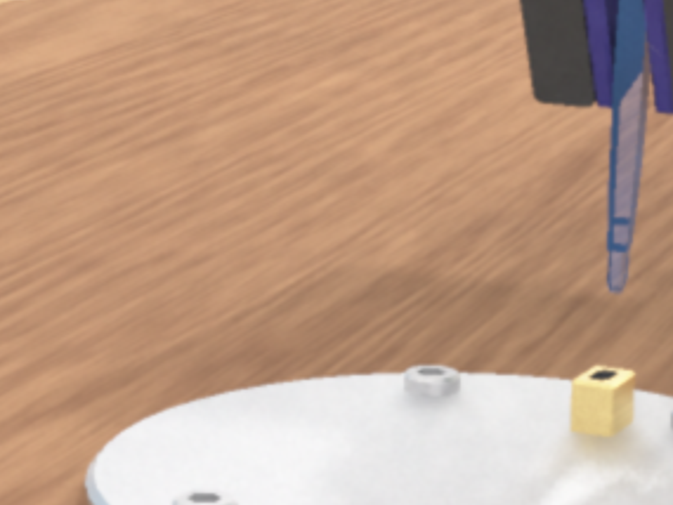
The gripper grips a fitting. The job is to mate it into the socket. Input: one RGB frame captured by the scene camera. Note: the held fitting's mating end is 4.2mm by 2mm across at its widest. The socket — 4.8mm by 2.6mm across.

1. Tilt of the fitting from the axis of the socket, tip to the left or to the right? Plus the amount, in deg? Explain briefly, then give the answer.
Tip at (616, 290)
30 mm back along its center line: (636, 20)
If it were straight, that would be at (625, 18)
The difference has a component of 11.5 px to the right
At about 9.3 px/mm, that's 11.5 / 9.3 = 1.2 mm
Its top leans asin(1.2 / 30) = 2° that way, so its tip points to the left
Answer: 2° left
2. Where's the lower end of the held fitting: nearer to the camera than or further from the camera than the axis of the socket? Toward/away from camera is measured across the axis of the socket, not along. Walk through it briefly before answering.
Tip at (616, 290), socket at (603, 375)
Gap along the axis ≈ 7.9 mm
Pushed straight in, it lands at (614, 359)
Its miss has a component of 16.6 px further from the camera
Scale that way ≈ 2.34 px/mm
Offset = 16.6 / 2.34 = 7.1 mm
Answer: further
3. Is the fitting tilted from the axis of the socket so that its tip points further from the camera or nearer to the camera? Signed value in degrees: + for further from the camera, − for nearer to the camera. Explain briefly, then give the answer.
Tip at (616, 290)
30 mm back along its center line: (636, 20)
If it were straight, that would be at (625, 18)
The difference has a component of 0.7 px nearer to the camera
At about 1.4 px/mm, that's 0.7 / 1.4 = 0.5 mm
Its top leans asin(0.5 / 30) = 1° that way, so its tip points further from the camera
Answer: 1
